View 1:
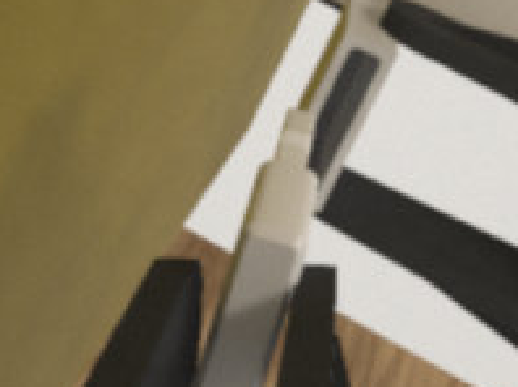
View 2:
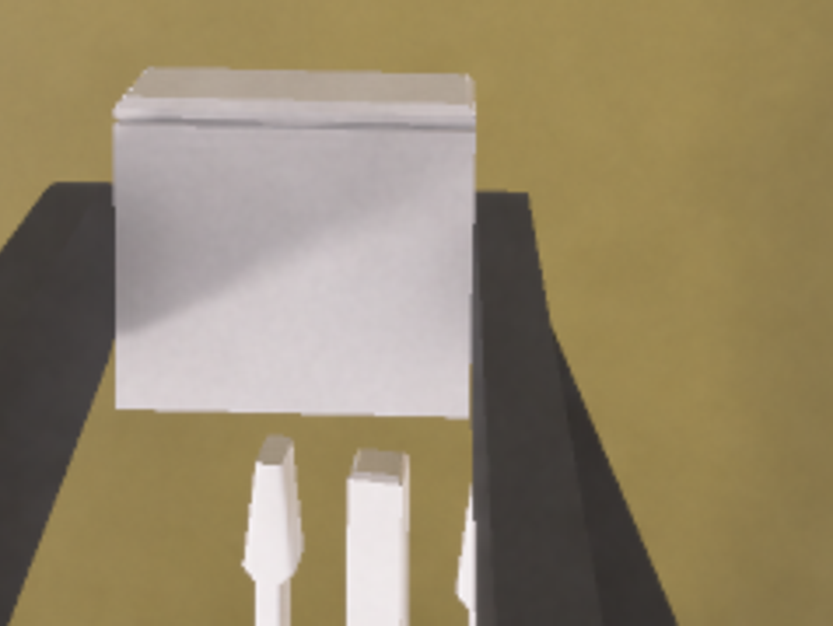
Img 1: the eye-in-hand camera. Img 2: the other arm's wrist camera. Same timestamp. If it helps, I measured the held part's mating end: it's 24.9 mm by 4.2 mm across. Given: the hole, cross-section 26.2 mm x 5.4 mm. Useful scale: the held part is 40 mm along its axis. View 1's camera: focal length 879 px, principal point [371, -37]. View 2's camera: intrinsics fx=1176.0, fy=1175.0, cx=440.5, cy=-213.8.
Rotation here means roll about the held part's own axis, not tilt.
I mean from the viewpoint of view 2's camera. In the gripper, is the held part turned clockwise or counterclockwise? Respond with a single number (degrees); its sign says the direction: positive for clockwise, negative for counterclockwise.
-15

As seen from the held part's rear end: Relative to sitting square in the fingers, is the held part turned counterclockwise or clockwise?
clockwise

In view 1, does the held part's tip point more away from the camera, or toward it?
away

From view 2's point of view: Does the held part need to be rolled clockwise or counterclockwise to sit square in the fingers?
clockwise

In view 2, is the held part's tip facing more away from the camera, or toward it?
toward

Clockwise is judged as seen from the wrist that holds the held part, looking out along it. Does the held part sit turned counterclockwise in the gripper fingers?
no
